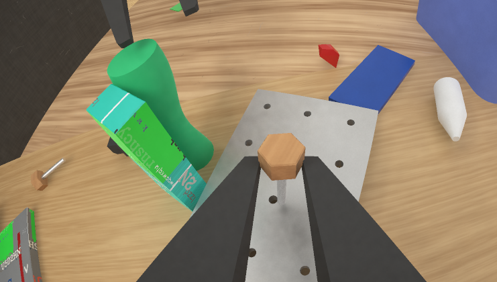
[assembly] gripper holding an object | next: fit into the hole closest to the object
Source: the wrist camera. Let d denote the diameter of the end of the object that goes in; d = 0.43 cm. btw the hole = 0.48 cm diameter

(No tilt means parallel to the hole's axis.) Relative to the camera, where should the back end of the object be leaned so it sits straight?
Toward the camera
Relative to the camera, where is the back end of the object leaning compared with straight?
Away from the camera
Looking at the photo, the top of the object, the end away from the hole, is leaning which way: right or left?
right
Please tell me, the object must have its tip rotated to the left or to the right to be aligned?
To the right.
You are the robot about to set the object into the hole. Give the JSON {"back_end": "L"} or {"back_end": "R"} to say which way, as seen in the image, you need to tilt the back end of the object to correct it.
{"back_end": "L"}
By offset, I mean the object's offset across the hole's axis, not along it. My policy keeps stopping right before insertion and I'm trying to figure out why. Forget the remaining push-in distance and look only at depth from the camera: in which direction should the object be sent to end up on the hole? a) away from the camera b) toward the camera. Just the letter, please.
a
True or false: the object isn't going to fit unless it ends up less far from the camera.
False
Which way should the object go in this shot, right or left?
It should go left.
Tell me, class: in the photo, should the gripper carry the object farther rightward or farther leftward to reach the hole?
It should carry it farther leftward.
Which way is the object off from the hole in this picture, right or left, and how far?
Right, 3.7 mm
